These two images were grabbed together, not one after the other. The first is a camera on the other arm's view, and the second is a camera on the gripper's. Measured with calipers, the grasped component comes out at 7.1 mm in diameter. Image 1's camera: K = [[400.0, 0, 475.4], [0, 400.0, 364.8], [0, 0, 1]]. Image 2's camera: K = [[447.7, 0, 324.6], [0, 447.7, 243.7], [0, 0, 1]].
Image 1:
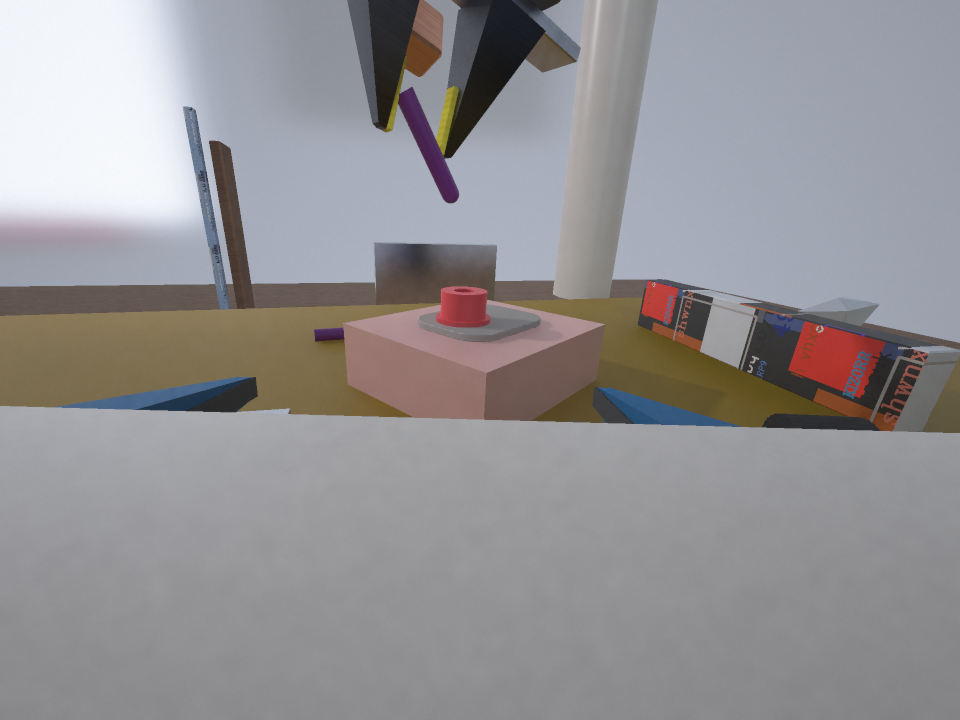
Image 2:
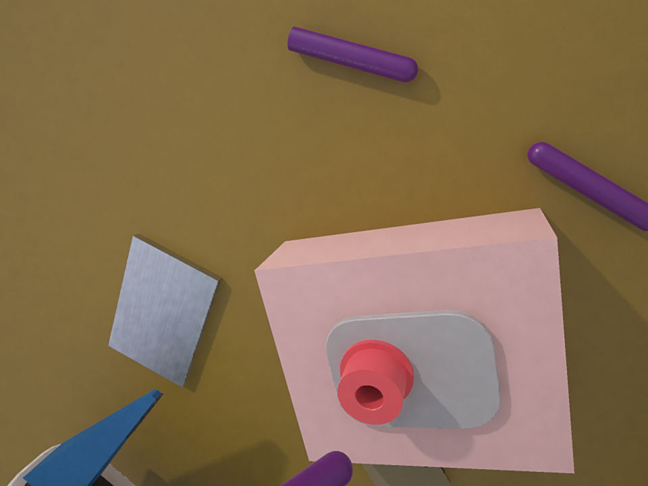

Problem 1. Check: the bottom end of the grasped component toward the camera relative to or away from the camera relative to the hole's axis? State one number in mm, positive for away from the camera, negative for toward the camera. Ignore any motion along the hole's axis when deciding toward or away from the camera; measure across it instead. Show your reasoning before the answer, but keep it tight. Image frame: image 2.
Image 2: tip at [347, 460], hole at [369, 397]
Image 1: tip at [454, 202], hole at [464, 290]
Let g be the gap along the axis, d the offset away from image 2's camera, and s the offset to the right in image 2
s ≈ -0.8 mm
In image 2 it looks 13.6 mm out along the axis: 0.65 g + 0.76 d = 13.6
In image 1 it looks 34.9 mm out along the axis: 0.98 g - 0.16 d + 0.07 s = 34.9
Solving: g = 33.9 mm, d = -11.1 mm
Answer: -11.1
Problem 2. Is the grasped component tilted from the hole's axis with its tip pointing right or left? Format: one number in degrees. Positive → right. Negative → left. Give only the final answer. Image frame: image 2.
31
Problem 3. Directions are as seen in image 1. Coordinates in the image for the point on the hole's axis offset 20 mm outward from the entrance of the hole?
[465, 239]
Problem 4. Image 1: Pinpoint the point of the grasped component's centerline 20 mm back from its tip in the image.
[431, 151]
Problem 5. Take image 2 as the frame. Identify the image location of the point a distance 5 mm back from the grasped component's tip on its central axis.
[330, 473]
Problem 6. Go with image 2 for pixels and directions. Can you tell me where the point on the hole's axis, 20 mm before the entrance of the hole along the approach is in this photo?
[354, 450]
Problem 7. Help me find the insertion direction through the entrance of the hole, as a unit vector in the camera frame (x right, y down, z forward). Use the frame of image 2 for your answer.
[0.27, -0.34, 0.90]
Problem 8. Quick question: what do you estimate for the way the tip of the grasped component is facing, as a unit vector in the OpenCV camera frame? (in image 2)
[0.74, -0.21, 0.64]
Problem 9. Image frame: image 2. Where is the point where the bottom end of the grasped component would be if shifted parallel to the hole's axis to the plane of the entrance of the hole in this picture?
[375, 367]
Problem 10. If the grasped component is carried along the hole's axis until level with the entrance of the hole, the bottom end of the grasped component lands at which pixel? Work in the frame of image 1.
[452, 286]
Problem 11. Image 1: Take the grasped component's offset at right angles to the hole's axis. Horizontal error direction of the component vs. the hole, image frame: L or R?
L
